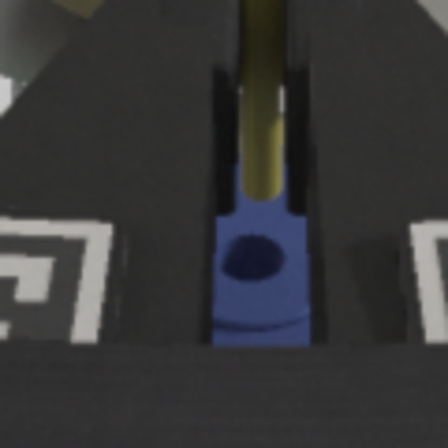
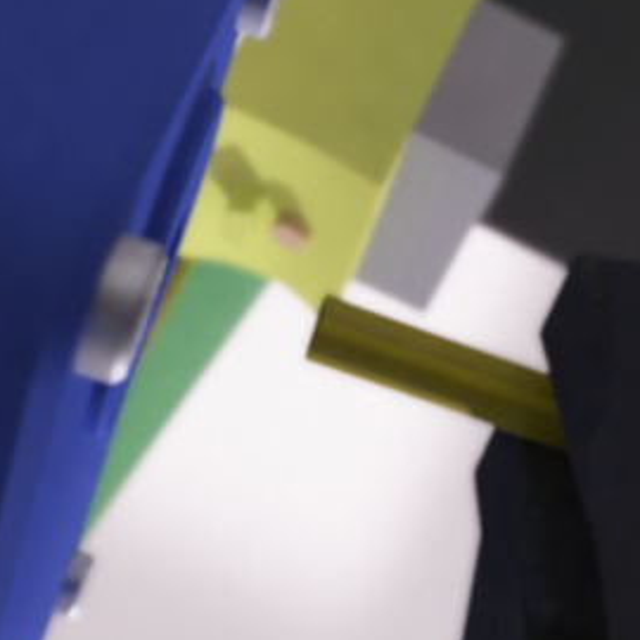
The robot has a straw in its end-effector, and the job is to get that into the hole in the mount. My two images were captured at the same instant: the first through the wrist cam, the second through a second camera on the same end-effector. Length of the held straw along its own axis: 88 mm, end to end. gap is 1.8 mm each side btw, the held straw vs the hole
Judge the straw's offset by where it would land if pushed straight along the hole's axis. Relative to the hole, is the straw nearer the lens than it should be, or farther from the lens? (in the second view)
Farther
